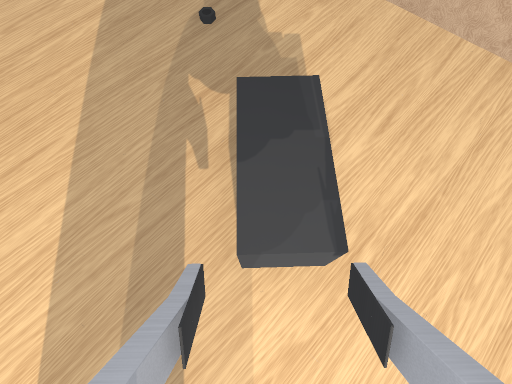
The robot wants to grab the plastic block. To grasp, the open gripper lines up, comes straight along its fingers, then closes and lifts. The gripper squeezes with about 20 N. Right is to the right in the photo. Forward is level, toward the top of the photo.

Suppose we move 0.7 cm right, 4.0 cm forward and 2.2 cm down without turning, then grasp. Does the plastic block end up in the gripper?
Yes
